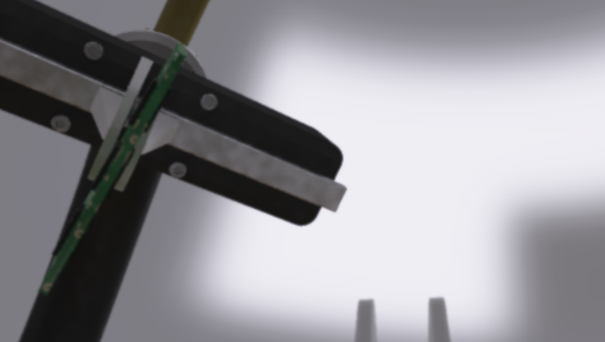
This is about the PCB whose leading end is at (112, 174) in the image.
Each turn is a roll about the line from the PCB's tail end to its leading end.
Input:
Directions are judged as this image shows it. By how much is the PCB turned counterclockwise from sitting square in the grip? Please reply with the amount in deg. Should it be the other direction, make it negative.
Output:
-5

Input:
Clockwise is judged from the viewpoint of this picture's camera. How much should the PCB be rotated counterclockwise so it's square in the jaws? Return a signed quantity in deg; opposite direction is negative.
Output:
5

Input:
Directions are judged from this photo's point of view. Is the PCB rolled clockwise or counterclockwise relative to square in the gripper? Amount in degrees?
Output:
5 degrees clockwise

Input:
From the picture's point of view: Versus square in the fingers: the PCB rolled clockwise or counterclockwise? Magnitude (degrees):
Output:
5 degrees clockwise
